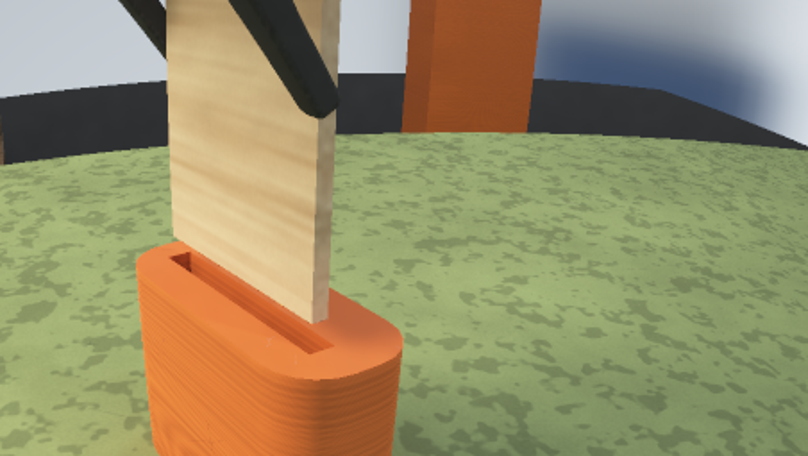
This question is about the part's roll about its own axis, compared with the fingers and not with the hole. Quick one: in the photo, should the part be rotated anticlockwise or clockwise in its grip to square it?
It should be rotated clockwise in its grip.
